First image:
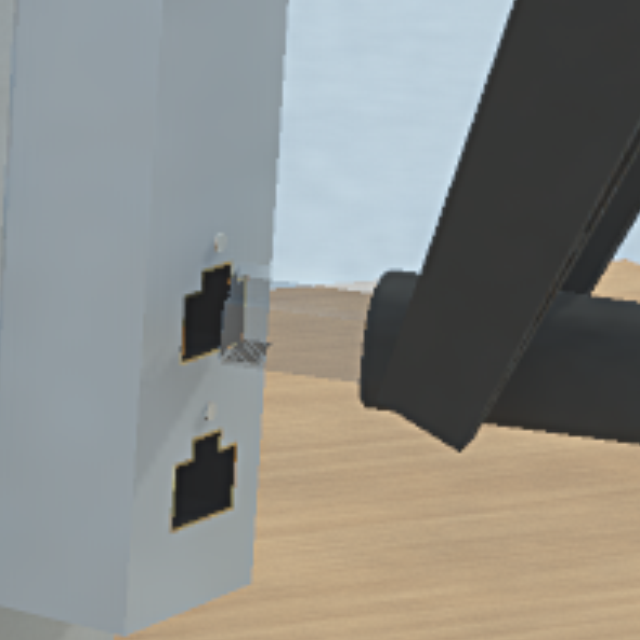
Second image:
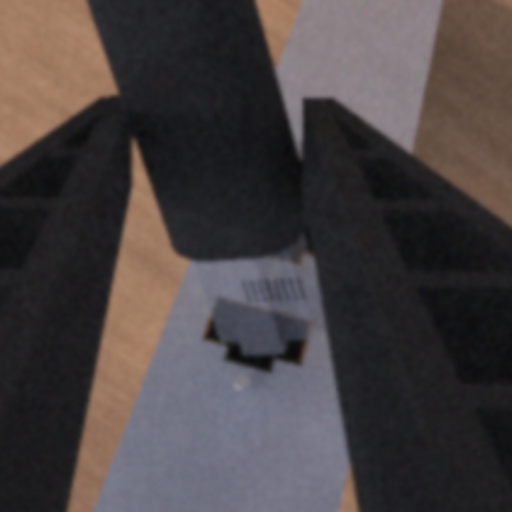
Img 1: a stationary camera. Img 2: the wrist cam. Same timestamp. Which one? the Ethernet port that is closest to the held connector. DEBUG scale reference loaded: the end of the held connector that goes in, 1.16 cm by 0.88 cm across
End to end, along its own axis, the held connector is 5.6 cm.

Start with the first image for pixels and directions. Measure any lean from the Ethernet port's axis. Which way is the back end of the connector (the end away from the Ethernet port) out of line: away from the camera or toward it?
Away from the camera
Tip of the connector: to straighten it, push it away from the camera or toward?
Away
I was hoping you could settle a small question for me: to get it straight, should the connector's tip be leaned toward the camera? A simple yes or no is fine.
No
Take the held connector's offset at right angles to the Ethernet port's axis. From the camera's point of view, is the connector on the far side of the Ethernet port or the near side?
The near side
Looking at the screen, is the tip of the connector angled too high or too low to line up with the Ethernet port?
Too low
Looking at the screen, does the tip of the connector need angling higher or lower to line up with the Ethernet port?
Higher
